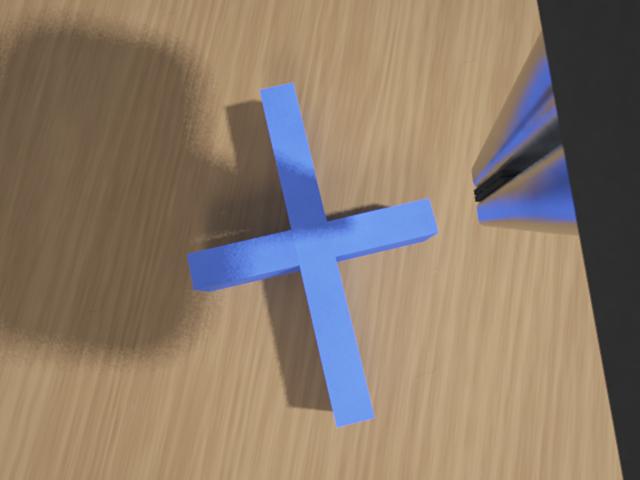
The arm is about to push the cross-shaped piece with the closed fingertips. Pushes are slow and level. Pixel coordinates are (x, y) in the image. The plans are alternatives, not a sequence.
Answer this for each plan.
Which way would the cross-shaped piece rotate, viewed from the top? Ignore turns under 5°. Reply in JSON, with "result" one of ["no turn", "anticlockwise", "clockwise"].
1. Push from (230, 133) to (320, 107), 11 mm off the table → {"result": "clockwise"}
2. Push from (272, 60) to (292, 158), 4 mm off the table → {"result": "no turn"}
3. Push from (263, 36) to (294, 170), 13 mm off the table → {"result": "no turn"}
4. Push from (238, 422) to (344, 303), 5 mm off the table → {"result": "anticlockwise"}
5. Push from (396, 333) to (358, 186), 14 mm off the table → {"result": "anticlockwise"}
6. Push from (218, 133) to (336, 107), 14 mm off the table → {"result": "clockwise"}
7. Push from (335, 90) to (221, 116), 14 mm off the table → {"result": "anticlockwise"}
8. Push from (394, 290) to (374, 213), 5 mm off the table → {"result": "anticlockwise"}
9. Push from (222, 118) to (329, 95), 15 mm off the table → {"result": "clockwise"}
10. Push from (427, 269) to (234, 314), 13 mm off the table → {"result": "clockwise"}
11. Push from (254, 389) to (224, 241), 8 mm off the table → {"result": "clockwise"}
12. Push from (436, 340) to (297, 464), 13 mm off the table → {"result": "clockwise"}
